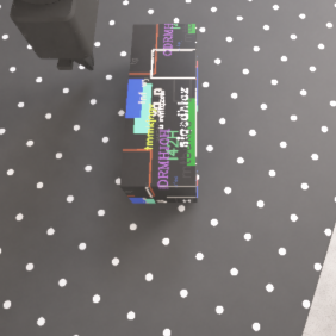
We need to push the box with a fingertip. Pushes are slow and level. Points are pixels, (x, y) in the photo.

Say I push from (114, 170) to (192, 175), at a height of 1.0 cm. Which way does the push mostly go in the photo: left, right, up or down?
right

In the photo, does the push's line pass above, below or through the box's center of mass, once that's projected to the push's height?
Below it

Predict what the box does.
It slides, and turns counterclockwise by about 35° (seen from above).
